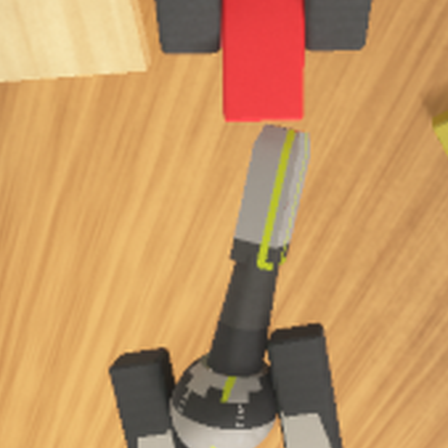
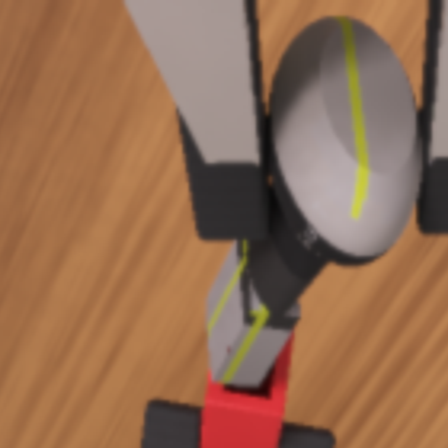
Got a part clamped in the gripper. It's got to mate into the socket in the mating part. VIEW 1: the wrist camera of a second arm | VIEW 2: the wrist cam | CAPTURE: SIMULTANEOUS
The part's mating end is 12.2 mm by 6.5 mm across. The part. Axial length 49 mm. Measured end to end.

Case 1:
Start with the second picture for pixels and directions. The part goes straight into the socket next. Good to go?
No. Swing the part's tail end 13° left, pivoting on its tip. Twist it 12° clockwise, as seen from its tail end. Shift the part 4 mm right and 1 mm away from the camera. Then slide it straight in.

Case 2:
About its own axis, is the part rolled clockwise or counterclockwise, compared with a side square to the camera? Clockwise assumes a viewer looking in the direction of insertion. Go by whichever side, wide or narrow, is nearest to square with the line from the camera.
Counterclockwise

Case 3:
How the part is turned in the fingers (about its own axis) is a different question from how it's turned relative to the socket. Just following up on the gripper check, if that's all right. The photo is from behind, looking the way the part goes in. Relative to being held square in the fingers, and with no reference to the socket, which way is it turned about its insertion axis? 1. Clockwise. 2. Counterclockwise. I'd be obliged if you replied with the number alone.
2

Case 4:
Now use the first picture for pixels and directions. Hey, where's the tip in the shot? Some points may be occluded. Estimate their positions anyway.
x=287, y=128

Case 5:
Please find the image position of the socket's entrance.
x=262, y=120

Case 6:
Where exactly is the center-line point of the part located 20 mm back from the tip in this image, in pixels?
x=257, y=265

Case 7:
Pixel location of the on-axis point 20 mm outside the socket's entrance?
x=263, y=260

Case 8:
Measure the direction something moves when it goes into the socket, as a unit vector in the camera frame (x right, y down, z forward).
[-0.02, -0.93, -0.36]

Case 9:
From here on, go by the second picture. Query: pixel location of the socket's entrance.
x=251, y=356

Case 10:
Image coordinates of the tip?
x=226, y=353

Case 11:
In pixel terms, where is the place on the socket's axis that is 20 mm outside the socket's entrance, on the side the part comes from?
x=267, y=261

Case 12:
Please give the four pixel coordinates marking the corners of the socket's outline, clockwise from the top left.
x=232, y=313, x=281, y=322, x=271, y=400, x=221, y=391

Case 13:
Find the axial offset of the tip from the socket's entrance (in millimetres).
1 mm

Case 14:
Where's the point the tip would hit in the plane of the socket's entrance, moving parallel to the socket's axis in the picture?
x=225, y=358

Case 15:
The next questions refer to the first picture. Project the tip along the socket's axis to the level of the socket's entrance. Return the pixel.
x=287, y=120

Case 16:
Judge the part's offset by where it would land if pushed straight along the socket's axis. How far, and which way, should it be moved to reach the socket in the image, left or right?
4 mm left
